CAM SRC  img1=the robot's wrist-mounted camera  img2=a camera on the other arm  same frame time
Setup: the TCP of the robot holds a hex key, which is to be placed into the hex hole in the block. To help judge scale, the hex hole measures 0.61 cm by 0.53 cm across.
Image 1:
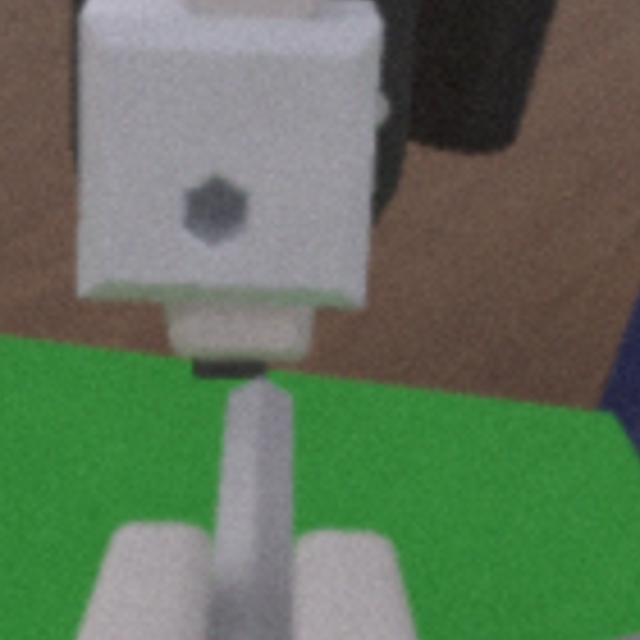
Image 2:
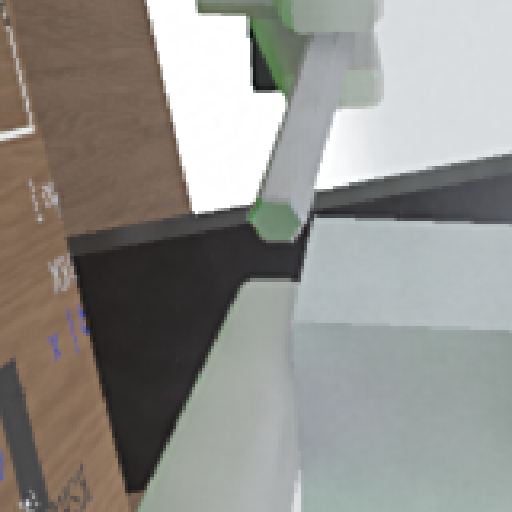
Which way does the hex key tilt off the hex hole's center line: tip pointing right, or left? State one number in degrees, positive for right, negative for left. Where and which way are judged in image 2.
-1
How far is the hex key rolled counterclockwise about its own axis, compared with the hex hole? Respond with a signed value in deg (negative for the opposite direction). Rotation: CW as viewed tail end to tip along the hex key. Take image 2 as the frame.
0
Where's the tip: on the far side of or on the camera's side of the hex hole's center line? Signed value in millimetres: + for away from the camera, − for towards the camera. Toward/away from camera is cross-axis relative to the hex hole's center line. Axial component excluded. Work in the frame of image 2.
-2.0
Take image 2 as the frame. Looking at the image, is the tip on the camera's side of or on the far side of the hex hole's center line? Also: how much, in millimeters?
Camera's side, 2.0 mm
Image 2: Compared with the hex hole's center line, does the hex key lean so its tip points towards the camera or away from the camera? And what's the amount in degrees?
Towards, 1°
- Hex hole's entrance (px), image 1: (216, 214)
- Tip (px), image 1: (259, 410)
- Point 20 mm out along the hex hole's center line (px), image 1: (213, 281)
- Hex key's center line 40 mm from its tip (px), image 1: (249, 618)
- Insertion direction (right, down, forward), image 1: [0.01, -0.38, 0.93]
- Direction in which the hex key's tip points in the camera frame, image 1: [0.03, -0.36, 0.93]
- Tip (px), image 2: (276, 221)
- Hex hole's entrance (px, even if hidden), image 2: (410, 322)
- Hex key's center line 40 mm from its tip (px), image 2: (328, 45)
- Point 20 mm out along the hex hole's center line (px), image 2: (421, 205)
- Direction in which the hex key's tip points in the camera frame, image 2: [-0.04, 0.55, -0.83]
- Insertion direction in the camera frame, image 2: [-0.02, 0.57, -0.82]
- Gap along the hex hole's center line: 9.8 mm
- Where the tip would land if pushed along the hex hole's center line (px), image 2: (261, 281)
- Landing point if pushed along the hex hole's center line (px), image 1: (258, 371)
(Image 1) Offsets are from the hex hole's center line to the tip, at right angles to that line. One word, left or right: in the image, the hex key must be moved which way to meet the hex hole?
left
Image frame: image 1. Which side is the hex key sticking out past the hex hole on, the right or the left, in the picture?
right
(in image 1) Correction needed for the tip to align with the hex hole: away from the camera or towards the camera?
Towards
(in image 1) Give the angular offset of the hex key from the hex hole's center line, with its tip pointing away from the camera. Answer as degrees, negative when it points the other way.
1
